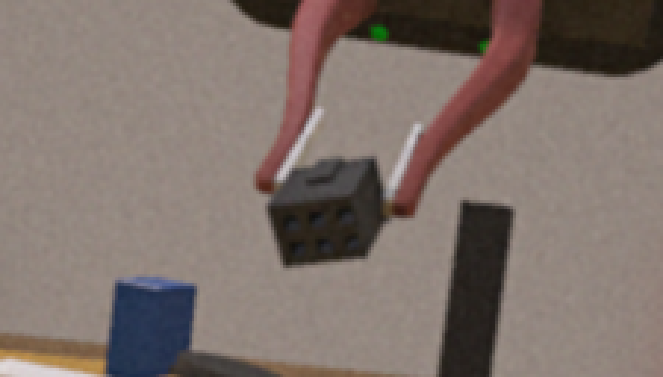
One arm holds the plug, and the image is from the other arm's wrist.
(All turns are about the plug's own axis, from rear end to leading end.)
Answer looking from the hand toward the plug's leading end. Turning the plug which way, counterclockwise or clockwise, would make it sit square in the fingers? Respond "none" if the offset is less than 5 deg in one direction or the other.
Counterclockwise

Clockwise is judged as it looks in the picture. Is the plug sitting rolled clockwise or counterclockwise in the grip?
Counterclockwise

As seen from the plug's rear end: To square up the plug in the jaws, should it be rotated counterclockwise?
Yes

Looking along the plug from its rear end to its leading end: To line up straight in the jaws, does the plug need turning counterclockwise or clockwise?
Counterclockwise
